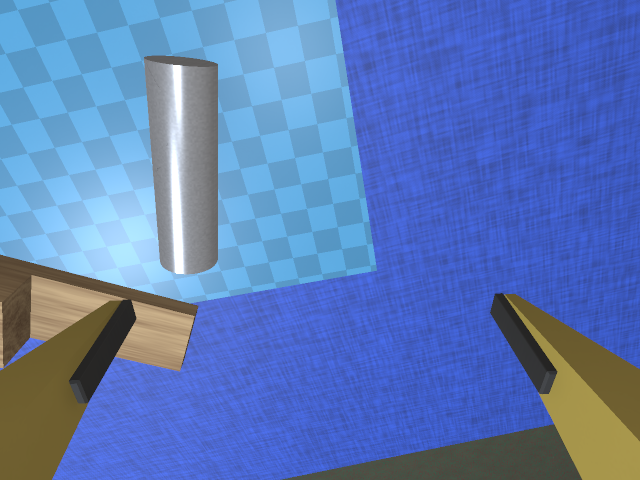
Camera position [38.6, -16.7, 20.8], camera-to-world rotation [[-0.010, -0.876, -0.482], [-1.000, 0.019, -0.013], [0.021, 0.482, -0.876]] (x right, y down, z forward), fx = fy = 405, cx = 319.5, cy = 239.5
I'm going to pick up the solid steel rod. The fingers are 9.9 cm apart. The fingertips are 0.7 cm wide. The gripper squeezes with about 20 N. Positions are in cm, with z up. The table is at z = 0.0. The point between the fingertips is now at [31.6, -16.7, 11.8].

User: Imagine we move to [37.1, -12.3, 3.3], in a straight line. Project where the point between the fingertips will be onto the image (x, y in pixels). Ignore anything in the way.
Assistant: [198, 62]

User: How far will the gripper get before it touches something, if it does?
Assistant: All the way

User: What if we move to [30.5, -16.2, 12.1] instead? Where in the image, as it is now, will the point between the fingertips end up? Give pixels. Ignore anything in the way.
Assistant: [297, 343]

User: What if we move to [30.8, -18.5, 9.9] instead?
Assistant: [371, 286]

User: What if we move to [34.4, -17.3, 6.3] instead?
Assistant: [328, 150]

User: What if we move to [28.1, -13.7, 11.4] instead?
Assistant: [225, 386]

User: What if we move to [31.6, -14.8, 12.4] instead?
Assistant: [243, 320]

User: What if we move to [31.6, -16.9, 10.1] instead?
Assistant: [319, 271]

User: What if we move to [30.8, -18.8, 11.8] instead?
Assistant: [388, 327]
